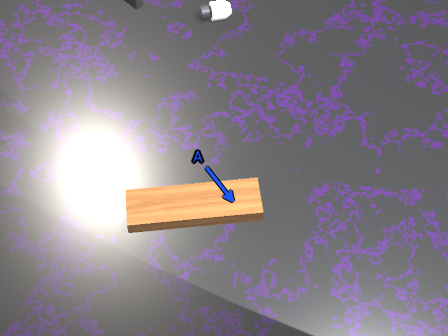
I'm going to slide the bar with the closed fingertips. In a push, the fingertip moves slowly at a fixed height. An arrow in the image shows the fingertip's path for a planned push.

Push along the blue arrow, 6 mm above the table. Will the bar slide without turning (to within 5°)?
No

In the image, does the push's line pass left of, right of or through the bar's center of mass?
Right of it

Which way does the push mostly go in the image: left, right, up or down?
down

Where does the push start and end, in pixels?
From (206, 168) to (232, 200)
